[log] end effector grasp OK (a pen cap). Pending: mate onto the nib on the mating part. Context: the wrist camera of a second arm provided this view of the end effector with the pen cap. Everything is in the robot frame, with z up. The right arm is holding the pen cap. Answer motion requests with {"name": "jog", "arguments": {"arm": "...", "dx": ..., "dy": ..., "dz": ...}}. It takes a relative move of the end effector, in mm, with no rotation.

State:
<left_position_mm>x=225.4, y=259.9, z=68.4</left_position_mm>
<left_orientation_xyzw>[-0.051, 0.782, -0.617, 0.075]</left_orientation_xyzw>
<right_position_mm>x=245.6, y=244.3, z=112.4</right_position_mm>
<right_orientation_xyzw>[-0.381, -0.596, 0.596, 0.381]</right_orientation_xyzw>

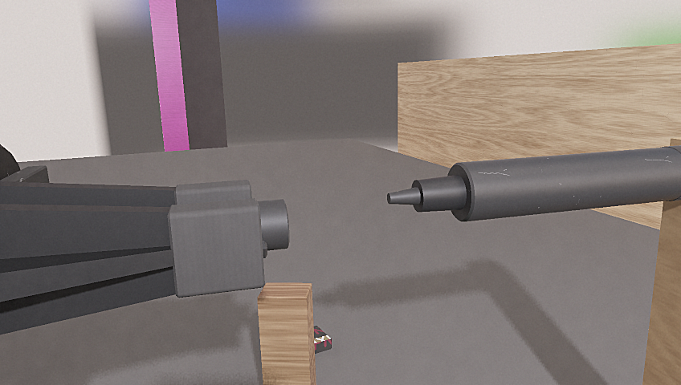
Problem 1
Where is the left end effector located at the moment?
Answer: x=225.4, y=259.9, z=68.4
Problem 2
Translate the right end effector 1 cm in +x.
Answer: {"name": "jog", "arguments": {"arm": "right", "dx": 10.0, "dy": 0.0, "dz": 0.0}}
